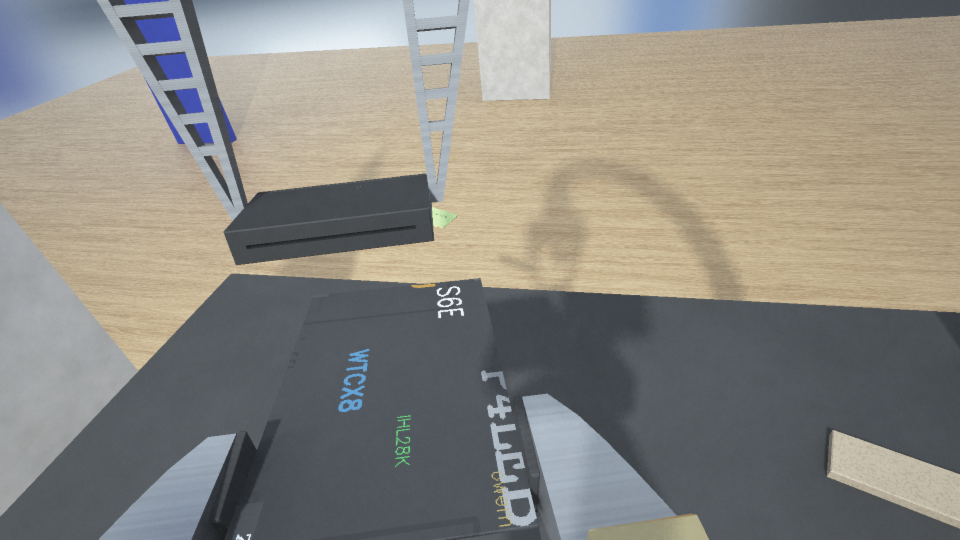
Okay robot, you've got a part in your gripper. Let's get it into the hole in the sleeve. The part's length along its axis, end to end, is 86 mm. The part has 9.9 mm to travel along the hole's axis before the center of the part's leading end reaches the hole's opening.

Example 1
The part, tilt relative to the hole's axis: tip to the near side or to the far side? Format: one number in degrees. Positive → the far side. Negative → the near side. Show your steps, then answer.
If it were straight, the part would be seen about 31° from end-on
It's seen about 31° from end-on
Its tail end leans 31 - 31 = 0°
Answer: 0
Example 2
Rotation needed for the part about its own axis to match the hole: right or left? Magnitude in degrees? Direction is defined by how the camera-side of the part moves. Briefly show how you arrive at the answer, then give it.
Across its tip, its midline runs from (318, 295) to (476, 279)
Matched to the hole, that would run from (318, 297) to (476, 277)
So it's rolled about 2° right
Answer: left, 2°
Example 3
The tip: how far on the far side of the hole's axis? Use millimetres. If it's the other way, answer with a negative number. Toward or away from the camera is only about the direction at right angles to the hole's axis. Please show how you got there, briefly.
Tip at (398, 287), hole at (332, 237)
Gap along the axis ≈ 9.9 mm
Pushed straight in, it lands at (399, 272)
Its miss has a component of 21.5 px to the far side
Scale that way ≈ 2.65 px/mm
Offset = 21.5 / 2.65 = 8.1 mm
Answer: 8.1
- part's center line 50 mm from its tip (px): (390, 396)
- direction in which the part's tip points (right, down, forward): [-0.12, -0.47, 0.87]
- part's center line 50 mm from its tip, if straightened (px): (390, 396)
